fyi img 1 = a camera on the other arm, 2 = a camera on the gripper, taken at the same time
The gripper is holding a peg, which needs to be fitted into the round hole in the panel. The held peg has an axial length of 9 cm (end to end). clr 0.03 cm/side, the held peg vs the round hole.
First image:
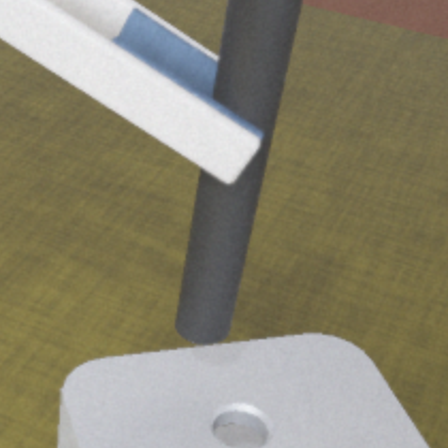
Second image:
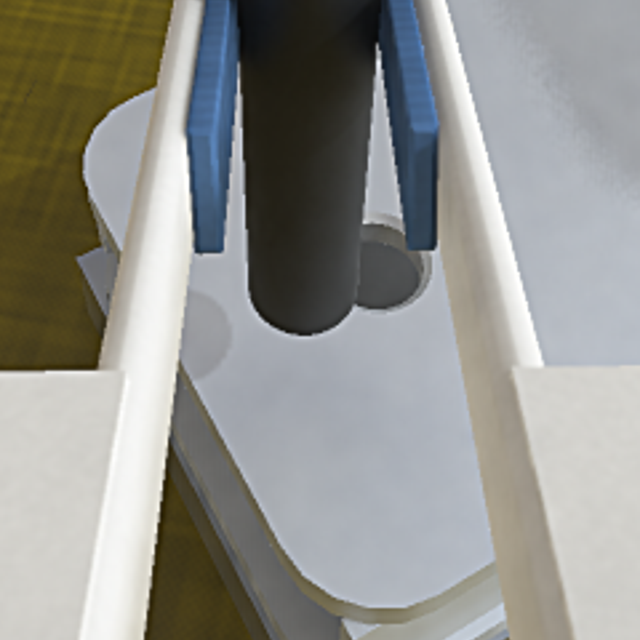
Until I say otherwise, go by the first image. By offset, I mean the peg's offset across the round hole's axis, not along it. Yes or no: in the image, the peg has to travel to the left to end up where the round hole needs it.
No
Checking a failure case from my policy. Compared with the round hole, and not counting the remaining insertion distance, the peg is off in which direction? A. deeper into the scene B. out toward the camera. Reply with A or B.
A
